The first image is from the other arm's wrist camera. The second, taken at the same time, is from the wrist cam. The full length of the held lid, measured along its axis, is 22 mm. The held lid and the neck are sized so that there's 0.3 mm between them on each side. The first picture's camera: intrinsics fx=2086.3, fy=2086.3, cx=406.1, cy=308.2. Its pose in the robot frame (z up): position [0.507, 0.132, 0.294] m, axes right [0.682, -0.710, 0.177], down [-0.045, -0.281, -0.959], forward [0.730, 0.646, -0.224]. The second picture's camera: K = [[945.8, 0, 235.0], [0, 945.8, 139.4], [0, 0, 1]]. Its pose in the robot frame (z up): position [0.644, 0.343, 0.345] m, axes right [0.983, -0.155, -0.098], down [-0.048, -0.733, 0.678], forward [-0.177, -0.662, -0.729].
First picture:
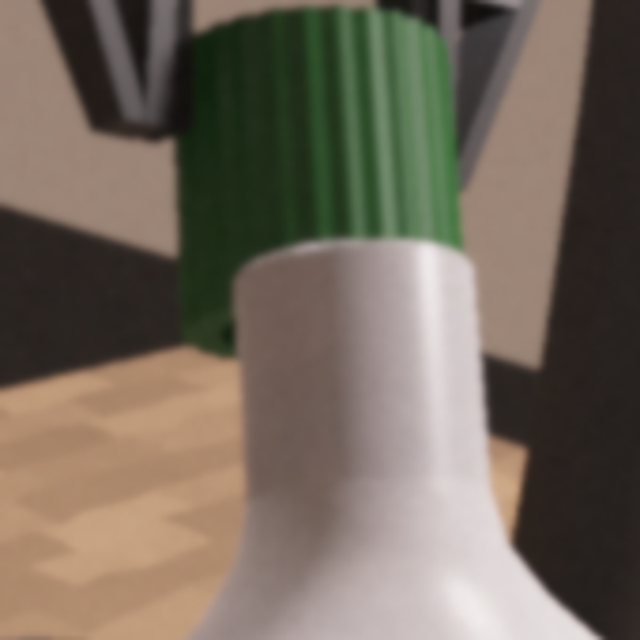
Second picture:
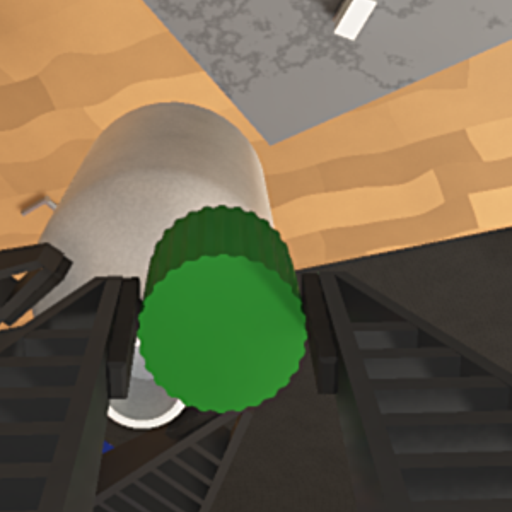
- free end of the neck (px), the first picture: [353, 273]
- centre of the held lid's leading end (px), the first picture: [325, 330]
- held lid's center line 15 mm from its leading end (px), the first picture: [314, 140]
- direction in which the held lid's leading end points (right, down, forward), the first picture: [0.07, 0.96, -0.26]
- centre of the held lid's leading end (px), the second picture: [221, 274]
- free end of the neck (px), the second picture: [141, 384]
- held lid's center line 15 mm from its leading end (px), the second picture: [221, 314]
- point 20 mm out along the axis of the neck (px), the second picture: [130, 454]
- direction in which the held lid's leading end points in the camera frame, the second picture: [-0.02, -0.22, 0.98]
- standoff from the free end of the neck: 2.0 mm
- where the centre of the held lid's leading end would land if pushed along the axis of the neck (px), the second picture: [221, 269]
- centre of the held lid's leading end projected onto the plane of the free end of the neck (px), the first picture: [327, 356]
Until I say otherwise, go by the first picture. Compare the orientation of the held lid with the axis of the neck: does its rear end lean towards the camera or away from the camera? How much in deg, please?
0°
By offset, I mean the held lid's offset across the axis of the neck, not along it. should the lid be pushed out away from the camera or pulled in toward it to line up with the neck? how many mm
pulled in toward the camera, 22.2 mm
